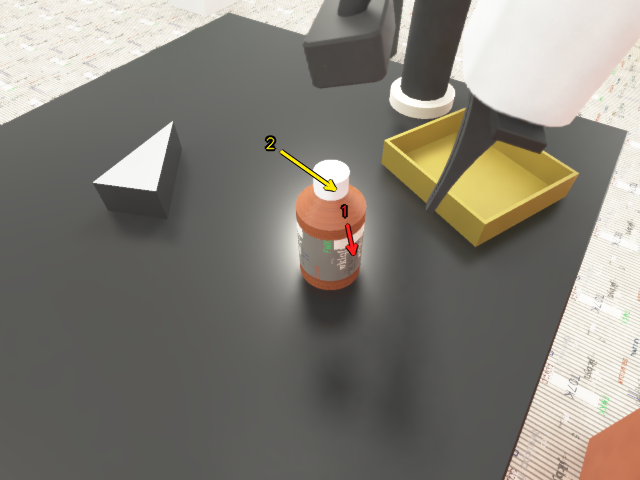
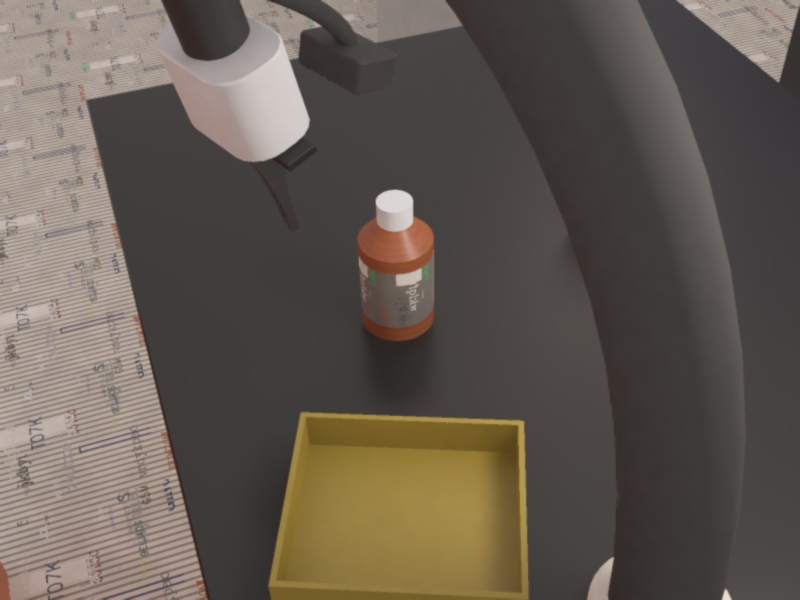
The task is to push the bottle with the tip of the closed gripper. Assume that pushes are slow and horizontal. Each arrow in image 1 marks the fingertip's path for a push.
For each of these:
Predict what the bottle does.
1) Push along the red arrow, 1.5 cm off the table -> It slides along, and stays upright.
